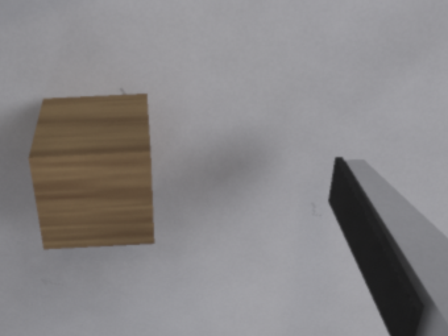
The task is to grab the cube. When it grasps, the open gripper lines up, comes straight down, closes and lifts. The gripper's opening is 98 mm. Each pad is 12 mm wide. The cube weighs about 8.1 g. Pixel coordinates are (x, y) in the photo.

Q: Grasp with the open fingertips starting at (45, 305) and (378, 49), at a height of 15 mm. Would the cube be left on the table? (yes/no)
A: yes
